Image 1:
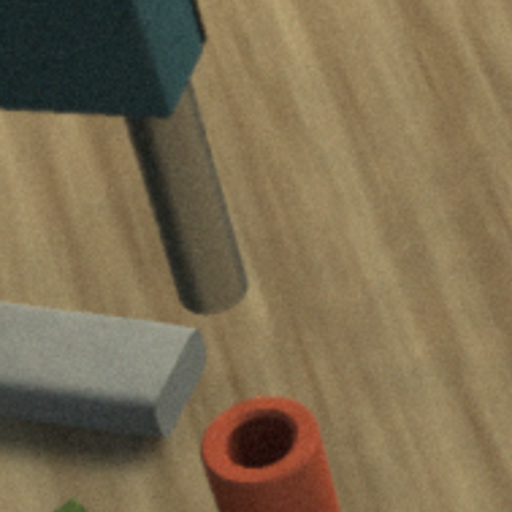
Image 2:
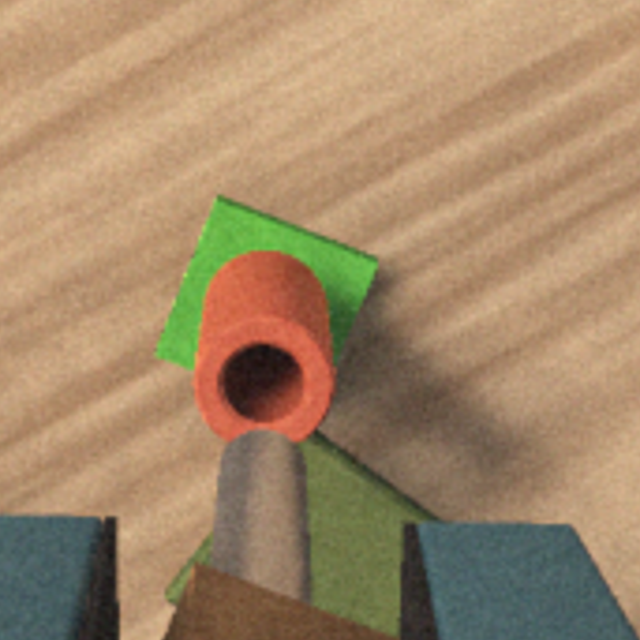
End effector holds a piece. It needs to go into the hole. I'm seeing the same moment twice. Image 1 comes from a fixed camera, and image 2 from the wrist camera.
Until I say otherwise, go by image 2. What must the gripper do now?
It's lined up and straight, so slide it straight in.

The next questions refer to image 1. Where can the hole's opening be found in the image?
[258, 438]

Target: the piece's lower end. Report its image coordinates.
[213, 289]

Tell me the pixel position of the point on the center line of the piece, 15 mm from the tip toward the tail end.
[181, 181]

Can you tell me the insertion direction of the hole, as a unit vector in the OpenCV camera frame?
[0.07, 0.74, 0.67]

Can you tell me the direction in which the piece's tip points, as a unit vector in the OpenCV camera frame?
[0.07, 0.74, 0.67]

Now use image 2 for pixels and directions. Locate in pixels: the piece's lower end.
[262, 470]

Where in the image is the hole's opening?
[264, 385]

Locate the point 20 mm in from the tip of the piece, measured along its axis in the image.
[261, 564]

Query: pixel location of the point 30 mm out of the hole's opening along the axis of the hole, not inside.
[262, 498]

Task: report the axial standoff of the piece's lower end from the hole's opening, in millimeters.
23.0

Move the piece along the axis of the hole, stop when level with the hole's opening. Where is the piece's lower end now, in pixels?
[263, 387]

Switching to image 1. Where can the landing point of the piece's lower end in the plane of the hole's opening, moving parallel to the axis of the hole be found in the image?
[257, 438]
